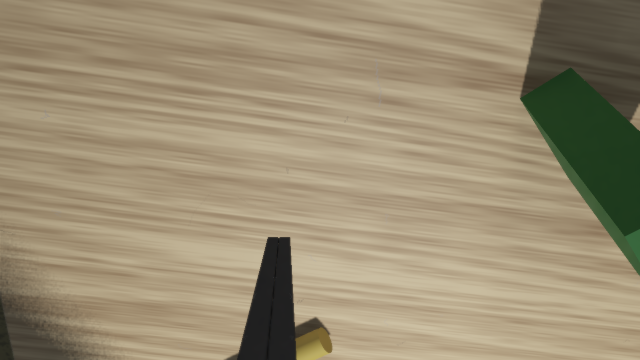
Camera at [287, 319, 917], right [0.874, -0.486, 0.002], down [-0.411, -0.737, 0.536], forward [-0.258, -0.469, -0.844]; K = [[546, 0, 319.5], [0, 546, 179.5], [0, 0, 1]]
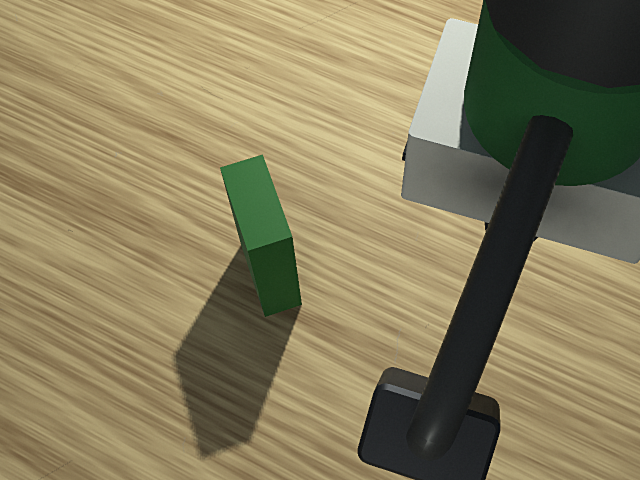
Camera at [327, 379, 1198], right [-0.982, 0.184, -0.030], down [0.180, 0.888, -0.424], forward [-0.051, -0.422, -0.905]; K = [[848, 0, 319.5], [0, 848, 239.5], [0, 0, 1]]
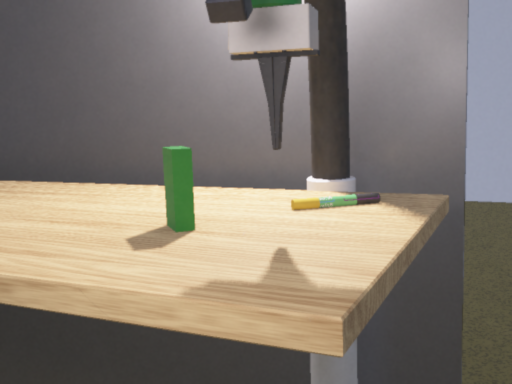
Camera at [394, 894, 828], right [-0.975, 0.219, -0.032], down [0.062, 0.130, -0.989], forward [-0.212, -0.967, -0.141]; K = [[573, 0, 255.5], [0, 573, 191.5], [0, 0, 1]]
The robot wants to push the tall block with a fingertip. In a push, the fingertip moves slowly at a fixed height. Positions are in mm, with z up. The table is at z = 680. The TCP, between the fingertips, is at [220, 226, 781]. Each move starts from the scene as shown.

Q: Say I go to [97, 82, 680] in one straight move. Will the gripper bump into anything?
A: Yes

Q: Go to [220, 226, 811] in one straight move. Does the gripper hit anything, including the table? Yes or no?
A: No

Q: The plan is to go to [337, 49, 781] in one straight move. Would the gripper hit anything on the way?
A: No
